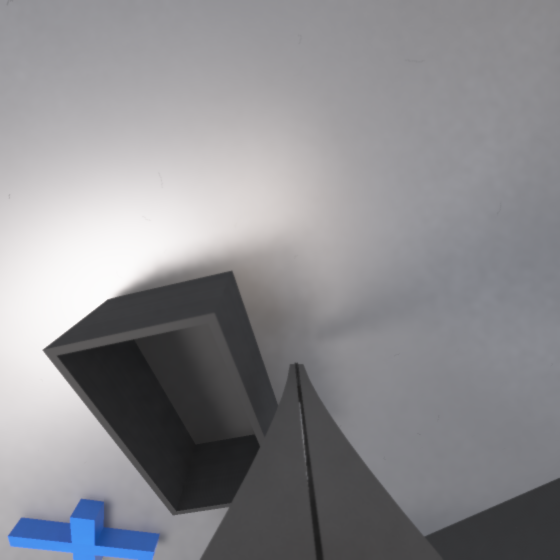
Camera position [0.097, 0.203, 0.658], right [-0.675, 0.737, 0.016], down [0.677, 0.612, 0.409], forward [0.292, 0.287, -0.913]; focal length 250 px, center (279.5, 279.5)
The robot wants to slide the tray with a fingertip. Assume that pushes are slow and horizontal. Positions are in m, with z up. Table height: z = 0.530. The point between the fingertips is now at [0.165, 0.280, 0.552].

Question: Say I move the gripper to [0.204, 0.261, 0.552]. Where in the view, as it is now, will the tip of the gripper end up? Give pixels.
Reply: [225, 392]

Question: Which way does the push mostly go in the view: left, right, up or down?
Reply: left

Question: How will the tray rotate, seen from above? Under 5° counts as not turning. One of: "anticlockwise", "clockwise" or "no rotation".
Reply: no rotation
